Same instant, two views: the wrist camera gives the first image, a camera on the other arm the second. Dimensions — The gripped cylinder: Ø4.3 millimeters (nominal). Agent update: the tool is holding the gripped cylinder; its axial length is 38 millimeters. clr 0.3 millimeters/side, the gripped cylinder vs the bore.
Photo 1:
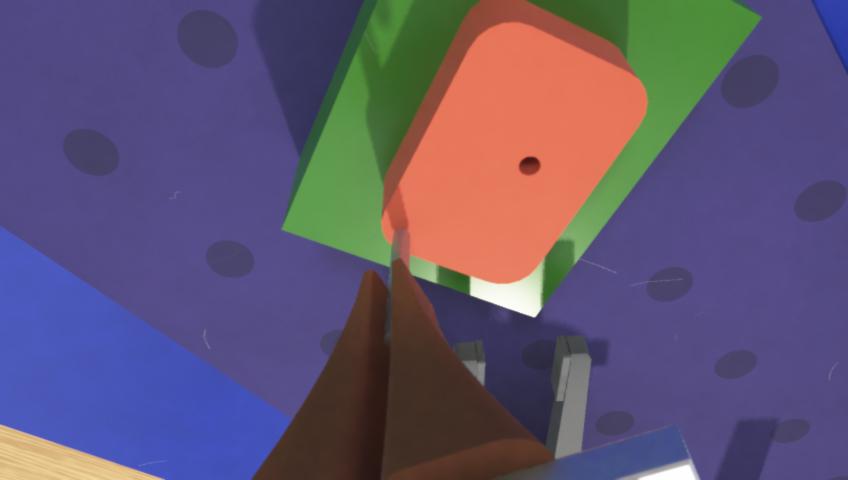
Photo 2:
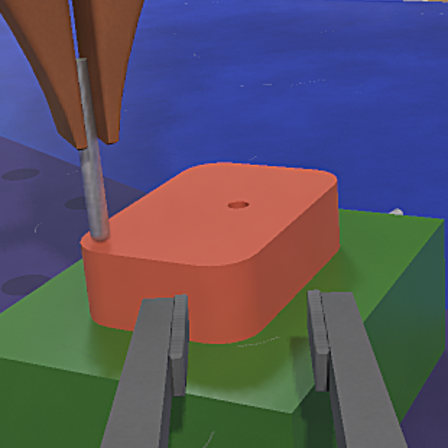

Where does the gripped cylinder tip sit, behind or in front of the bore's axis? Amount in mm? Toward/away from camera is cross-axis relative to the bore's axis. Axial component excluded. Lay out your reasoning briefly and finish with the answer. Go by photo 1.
Photo 1: tip at (401, 232), bore at (529, 166)
Photo 2: tip at (101, 241), bore at (238, 204)
Let g be the gap along the axis, d the offset away from photo 1's camera, and s the offset to the right in photo 1
s ≈ -30.6 mm
In photo 1 it looks 6.9 mm out along the axis: 0.53 g + 0.83 d + 0.16 s = 6.9
In photo 2 it looks -5.4 mm out along the axis: 0.94 g - 0.34 d + 0.03 s = -5.4
Solving: g = 0.3 mm, d = 14.0 mm
Answer: 14.0 mm behind
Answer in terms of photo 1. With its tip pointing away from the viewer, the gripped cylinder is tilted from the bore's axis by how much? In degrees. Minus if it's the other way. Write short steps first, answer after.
Tip at (401, 232)
10 mm back along its center line: (400, 256)
If it were straight, that would be at (401, 259)
The difference has a component of 2.9 px toward the viewer
At about 3.54 px/mm, that's 2.9 / 3.54 = 0.8 mm
Its tail end leans asin(0.8 / 10) = 5° that way, so its tip points away from the viewer
Answer: 5
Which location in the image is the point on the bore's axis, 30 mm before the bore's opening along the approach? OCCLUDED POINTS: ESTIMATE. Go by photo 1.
(552, 248)
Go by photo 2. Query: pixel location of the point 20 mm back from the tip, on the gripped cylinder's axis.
(88, 148)
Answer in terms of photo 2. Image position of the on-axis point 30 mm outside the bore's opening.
(228, 74)
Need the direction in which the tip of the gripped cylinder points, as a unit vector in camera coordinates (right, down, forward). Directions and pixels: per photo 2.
[0.09, 0.96, 0.28]
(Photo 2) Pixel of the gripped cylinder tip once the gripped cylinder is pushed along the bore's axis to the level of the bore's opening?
(101, 241)
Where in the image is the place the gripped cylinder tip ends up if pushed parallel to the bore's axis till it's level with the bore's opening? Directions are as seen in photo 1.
(401, 232)
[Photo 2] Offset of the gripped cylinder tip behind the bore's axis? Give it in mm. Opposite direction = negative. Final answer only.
-14.3
